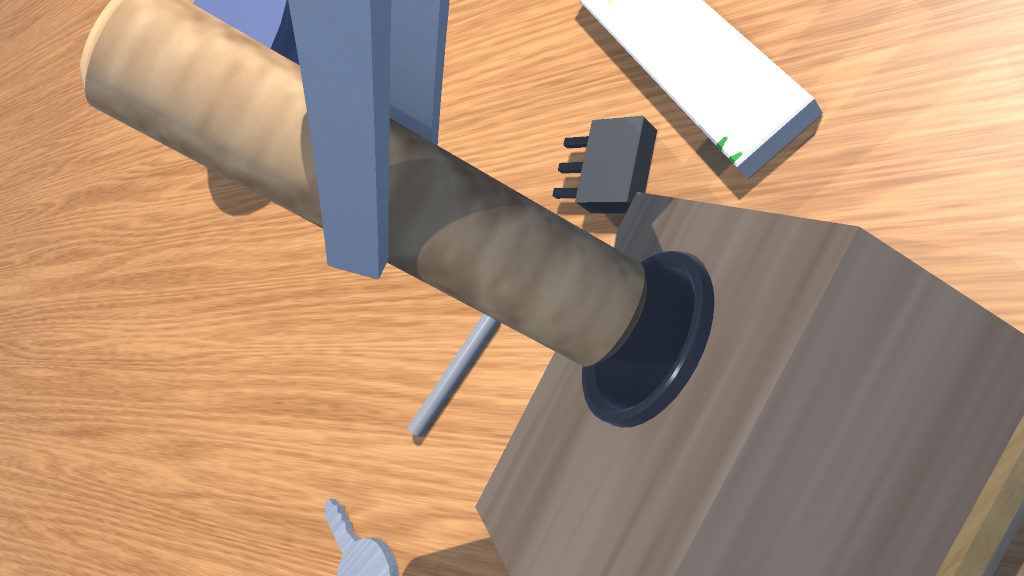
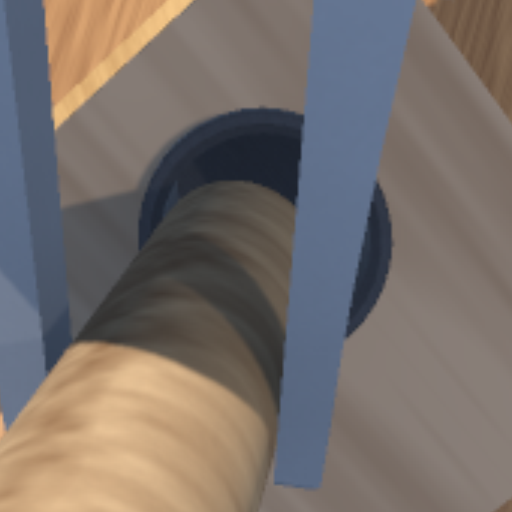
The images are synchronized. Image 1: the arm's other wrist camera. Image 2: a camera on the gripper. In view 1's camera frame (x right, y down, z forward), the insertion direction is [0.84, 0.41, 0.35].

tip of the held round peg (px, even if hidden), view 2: (240, 261)
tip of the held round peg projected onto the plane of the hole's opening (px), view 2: (240, 257)
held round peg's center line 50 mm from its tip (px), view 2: (165, 417)
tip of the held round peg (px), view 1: (618, 318)
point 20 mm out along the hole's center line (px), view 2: (267, 283)

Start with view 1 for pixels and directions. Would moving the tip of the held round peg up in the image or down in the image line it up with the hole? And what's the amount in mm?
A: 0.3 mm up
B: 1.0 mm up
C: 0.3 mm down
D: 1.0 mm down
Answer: D
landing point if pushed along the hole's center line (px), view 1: (628, 323)
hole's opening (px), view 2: (266, 244)
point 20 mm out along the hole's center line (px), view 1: (540, 286)
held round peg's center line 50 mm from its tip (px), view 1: (365, 178)

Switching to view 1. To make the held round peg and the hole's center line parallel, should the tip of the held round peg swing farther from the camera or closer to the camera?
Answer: farther

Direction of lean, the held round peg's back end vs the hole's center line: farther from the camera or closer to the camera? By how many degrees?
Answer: farther, 8°
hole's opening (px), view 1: (635, 333)

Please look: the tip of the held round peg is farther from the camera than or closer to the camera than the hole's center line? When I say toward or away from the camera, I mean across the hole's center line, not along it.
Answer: farther

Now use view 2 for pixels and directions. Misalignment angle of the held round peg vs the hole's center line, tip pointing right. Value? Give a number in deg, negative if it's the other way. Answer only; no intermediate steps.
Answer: 7
